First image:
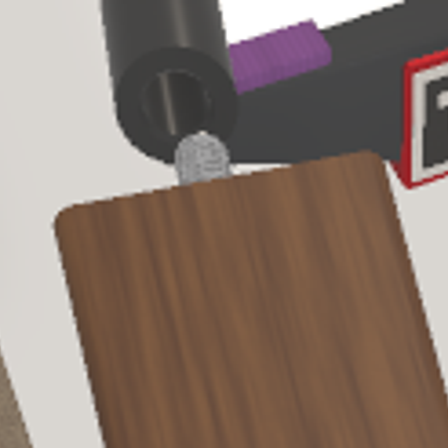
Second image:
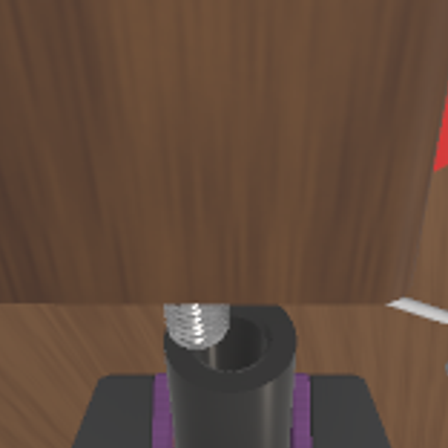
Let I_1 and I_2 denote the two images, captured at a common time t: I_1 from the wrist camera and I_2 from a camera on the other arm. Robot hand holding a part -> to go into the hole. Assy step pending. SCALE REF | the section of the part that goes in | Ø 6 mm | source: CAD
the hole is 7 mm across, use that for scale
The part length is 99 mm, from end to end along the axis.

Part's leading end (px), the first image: (200, 157)
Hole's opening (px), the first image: (177, 108)
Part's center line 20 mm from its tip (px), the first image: (235, 297)
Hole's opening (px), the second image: (230, 339)
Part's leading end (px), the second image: (197, 325)
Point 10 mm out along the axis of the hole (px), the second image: (228, 265)
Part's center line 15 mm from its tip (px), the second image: (189, 207)
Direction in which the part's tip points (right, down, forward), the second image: [0.00, 0.51, 0.86]
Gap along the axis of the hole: 4 mm
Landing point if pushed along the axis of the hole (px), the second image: (199, 351)
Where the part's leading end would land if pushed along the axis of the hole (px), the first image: (195, 131)

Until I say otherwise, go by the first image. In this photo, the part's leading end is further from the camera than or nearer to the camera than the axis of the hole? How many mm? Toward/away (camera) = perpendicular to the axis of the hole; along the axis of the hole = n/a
Further, 3 mm

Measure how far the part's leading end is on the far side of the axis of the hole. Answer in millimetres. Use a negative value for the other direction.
3

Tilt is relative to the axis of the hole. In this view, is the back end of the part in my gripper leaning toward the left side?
No

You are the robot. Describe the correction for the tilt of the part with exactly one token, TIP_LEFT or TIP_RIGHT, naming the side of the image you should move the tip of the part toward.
TIP_RIGHT

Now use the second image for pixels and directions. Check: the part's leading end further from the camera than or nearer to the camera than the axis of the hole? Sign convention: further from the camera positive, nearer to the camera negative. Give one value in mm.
-1

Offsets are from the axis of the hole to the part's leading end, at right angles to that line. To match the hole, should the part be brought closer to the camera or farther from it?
Farther
